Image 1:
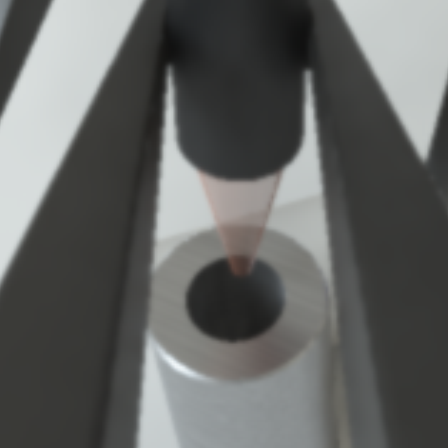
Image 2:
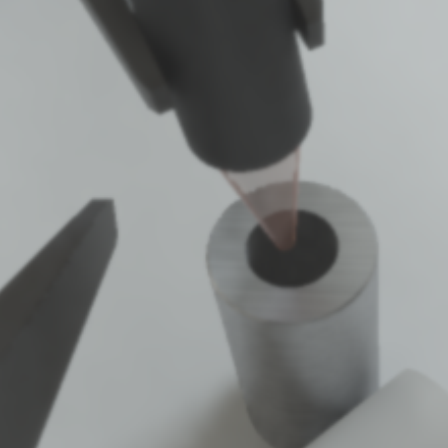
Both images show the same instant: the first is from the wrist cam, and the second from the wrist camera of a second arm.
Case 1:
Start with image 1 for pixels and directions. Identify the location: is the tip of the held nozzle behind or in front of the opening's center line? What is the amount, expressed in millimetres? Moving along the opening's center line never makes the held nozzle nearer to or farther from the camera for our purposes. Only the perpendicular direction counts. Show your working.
Image 1: tip at (241, 268), opening at (235, 297)
Image 2: tip at (285, 242), opening at (291, 247)
Let g be the gap along the axis, d the offset away from image 1's camera, and s the offset to the right in image 1
s ≈ 1.4 mm
In image 1 it looks 3.4 mm out along the axis: 0.56 g + 0.83 d - 0.01 s = 3.4
In image 2 it looks 0.7 mm out along the axis: 0.55 g - 0.76 d - 0.34 s = 0.7
Solving: g = 4.0 mm, d = 1.4 mm
Final answer: Behind, 1.4 mm
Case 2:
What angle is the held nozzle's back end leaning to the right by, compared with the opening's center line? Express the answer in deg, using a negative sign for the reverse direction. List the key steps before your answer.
Tip at (241, 268)
30 mm back along its center line: (239, 109)
If it were straight, that would be at (217, 110)
The difference has a component of 22.2 px to the right
At about 9.05 px/mm, that's 22.2 / 9.05 = 2.5 mm
Its back end leans asin(2.5 / 30) = 5° that way, so its tip points to the left
Final answer: 5
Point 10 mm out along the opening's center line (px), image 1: (227, 251)
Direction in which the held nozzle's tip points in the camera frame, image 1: [0.02, 0.75, 0.66]
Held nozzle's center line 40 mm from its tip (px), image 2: (221, 34)
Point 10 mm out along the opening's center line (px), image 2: (286, 205)
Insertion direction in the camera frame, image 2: [0.04, 0.59, 0.81]
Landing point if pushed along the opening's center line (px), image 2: (288, 259)
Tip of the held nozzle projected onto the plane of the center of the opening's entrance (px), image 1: (244, 286)
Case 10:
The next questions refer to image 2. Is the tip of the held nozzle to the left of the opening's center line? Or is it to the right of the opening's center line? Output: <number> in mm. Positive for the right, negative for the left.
-0.7
